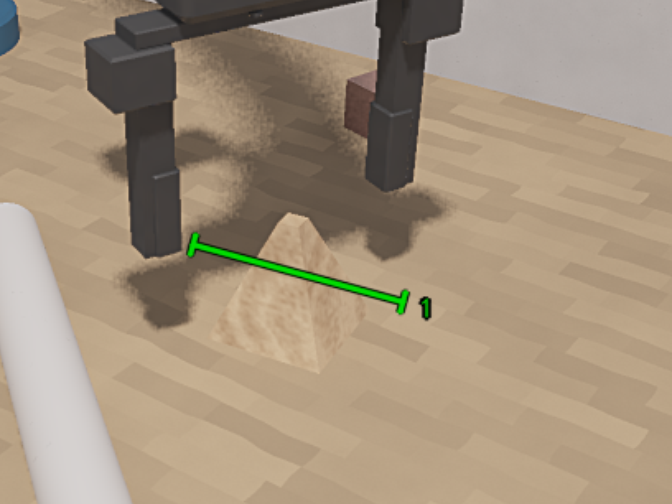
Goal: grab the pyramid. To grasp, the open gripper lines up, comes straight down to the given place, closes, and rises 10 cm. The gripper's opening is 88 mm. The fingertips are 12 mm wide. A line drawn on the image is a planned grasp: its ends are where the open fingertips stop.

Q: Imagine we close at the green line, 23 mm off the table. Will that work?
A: Yes
